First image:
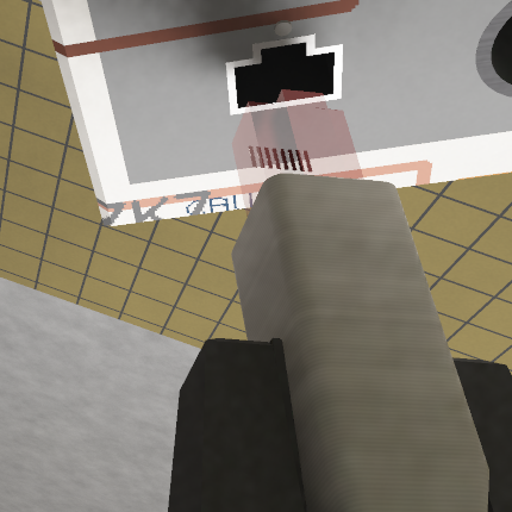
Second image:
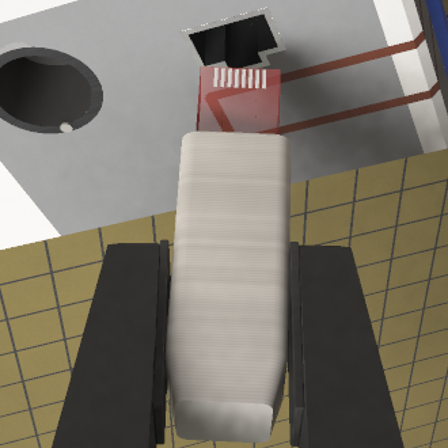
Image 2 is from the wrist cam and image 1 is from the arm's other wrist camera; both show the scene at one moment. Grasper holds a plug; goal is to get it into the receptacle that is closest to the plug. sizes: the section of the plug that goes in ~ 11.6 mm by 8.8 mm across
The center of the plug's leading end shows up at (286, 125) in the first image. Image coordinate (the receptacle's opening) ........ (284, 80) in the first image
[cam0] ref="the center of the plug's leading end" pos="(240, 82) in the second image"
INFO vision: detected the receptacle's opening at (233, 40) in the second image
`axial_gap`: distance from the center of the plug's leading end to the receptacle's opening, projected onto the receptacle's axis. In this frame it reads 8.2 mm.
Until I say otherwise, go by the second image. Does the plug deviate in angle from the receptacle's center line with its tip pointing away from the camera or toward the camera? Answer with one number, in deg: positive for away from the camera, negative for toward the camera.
-3
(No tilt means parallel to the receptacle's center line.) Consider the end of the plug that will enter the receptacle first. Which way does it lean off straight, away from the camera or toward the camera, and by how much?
Toward the camera, 3°
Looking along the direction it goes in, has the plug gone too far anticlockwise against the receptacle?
No
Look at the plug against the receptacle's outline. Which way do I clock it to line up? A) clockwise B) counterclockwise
B
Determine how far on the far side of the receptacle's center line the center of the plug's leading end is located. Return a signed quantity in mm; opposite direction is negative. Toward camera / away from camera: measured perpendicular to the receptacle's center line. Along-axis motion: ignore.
0
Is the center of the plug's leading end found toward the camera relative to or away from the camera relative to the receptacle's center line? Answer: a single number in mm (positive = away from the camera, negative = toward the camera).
0
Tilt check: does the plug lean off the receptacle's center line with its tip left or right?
right
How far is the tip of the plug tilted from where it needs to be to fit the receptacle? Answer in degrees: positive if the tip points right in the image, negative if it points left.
+2°
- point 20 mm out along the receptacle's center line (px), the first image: (306, 205)
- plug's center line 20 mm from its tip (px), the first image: (319, 255)
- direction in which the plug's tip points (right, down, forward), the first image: [-0.05, -0.82, 0.58]
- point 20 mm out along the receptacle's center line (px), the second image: (233, 140)
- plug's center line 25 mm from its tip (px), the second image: (233, 221)
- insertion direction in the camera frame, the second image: [0.01, -0.84, 0.55]
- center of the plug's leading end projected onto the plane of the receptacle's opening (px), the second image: (240, 42)
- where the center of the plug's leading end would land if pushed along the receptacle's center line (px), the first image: (277, 77)
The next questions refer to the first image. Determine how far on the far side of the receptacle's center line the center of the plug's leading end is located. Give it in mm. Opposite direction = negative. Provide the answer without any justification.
-1
